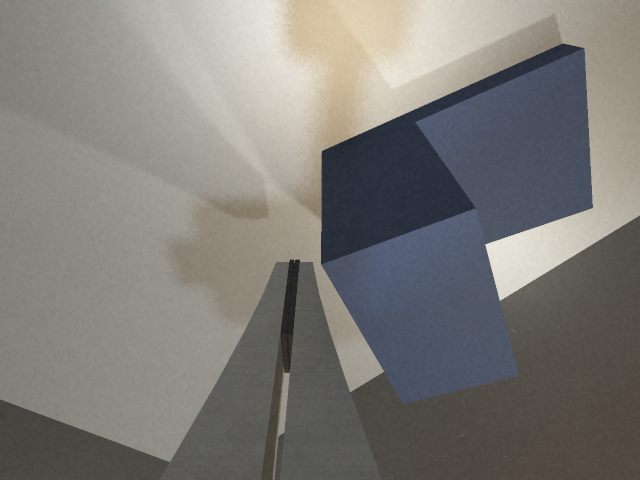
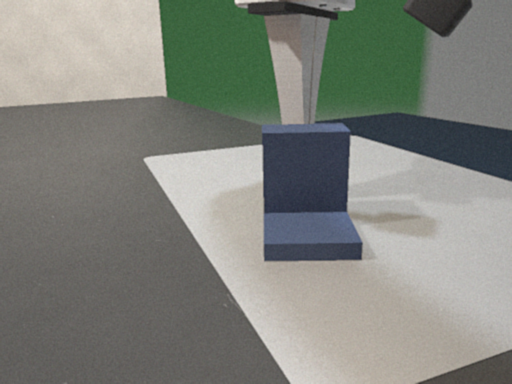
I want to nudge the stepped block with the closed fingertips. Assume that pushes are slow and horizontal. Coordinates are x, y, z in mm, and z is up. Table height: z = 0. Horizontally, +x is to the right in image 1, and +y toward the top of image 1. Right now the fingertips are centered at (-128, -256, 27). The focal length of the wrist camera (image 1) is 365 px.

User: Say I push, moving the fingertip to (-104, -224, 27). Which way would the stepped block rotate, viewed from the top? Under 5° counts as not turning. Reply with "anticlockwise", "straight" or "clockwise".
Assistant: clockwise

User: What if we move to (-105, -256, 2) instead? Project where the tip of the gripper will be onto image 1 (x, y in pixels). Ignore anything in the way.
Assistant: (356, 238)

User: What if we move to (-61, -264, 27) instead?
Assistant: (483, 295)
